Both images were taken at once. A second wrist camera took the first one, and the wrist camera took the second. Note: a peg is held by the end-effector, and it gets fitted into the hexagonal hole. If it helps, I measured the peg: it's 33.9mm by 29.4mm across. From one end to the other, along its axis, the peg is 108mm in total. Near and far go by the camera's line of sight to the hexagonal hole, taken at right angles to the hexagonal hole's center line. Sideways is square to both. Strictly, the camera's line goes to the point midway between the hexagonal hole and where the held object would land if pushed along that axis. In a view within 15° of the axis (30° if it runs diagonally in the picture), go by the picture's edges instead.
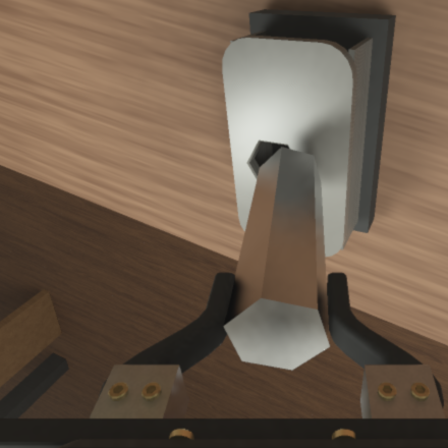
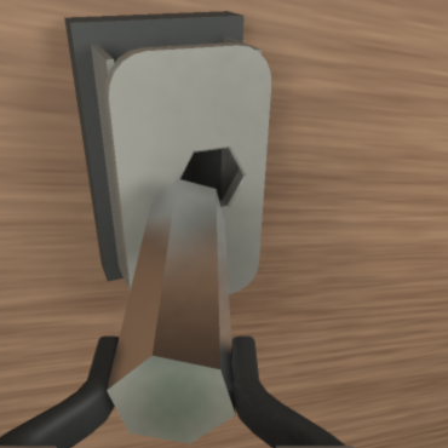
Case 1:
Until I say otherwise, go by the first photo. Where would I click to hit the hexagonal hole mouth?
(274,167)
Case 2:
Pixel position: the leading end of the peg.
(290,175)
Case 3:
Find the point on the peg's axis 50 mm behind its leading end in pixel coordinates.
(286,229)
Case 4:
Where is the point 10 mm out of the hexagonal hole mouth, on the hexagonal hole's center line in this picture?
(266,174)
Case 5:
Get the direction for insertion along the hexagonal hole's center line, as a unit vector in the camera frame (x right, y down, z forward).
[0.35, -0.51, 0.78]
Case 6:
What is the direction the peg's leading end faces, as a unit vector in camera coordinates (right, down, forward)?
[0.00, -0.56, 0.83]
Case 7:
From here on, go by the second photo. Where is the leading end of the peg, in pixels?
(188,213)
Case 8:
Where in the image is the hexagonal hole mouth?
(212,181)
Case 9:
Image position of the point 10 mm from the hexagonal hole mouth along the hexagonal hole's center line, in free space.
(219,189)
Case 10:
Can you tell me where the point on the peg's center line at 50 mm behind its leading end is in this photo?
(183,276)
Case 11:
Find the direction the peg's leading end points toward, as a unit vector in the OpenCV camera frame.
[0.00, -0.56, 0.83]
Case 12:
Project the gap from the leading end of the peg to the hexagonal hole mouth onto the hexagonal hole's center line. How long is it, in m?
0.0172 m
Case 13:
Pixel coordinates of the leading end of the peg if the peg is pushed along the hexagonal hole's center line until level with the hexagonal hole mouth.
(176,198)
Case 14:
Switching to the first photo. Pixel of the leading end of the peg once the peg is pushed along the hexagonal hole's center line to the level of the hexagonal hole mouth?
(302,162)
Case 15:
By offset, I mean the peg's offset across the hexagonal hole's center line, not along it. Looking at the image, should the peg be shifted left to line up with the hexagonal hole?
Yes
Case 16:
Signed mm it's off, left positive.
-9.6 mm
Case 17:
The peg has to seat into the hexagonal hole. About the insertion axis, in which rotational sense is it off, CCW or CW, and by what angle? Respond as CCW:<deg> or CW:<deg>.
CW:16
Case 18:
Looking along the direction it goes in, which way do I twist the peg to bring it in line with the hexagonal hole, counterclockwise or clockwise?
Twist it 16° counterclockwise.
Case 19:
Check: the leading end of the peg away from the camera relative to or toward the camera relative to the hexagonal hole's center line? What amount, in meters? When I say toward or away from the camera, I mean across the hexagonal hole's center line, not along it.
Toward, 0.0161 m
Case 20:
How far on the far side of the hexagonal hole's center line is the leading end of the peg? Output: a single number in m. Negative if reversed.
-0.0161
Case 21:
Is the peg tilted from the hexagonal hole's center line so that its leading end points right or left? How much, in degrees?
Left, 16 deg
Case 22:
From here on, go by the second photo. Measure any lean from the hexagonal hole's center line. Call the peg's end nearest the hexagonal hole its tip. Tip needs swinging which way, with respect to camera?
Toward the camera.
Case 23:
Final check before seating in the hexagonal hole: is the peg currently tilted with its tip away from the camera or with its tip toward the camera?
It is tilted with its tip 13° away from the camera.
